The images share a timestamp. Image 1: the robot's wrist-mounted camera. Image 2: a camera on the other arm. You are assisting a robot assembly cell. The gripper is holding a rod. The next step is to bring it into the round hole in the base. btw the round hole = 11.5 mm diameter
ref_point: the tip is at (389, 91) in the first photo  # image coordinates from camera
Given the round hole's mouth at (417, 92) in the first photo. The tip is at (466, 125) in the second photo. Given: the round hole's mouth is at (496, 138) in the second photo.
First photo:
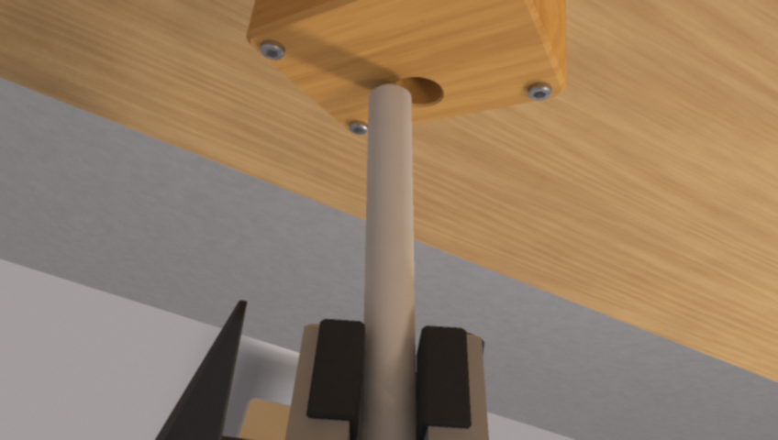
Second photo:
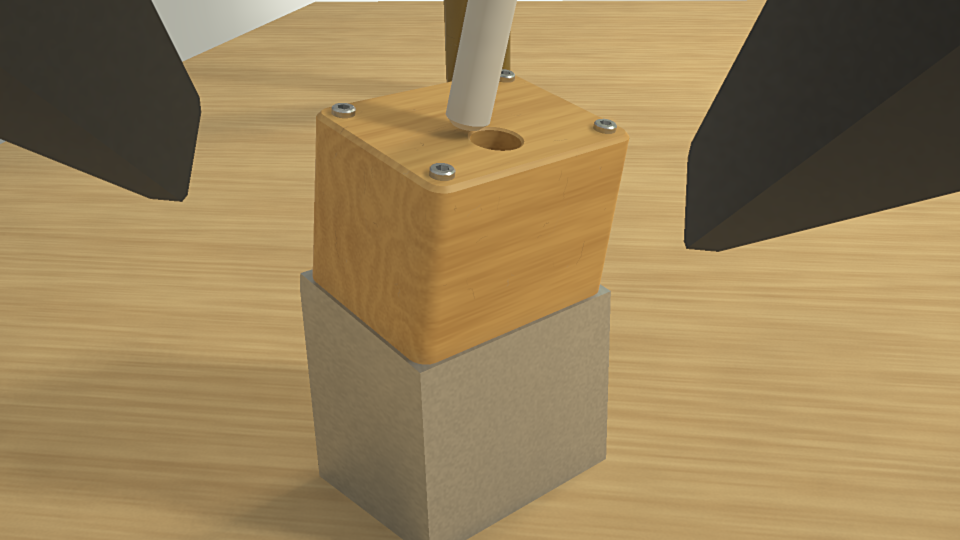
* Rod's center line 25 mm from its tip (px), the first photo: (389, 187)
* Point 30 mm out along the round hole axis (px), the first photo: (405, 208)
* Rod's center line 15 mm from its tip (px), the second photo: (480, 59)
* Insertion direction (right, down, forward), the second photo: [-0.11, 0.85, 0.52]
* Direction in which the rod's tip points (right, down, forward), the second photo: [-0.20, 0.87, 0.45]
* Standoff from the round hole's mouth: 2.0 mm
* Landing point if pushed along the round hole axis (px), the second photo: (465, 133)
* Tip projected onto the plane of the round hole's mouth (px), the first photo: (390, 84)
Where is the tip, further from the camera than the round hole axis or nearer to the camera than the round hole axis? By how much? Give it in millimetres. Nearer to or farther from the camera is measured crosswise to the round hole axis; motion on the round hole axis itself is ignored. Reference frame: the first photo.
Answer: 2.0 mm nearer
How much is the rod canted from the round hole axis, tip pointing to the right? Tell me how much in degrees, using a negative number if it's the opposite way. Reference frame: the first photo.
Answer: -6.1
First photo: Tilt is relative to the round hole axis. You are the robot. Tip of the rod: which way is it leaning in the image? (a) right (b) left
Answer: b
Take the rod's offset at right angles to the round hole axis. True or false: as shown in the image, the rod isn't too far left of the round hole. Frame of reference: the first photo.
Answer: False
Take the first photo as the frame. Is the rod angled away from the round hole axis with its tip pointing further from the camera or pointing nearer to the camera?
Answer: Further
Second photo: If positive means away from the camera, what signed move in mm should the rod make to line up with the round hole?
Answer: -0.6 mm
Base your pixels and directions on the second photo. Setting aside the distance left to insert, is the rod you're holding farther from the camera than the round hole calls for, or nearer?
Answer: Farther
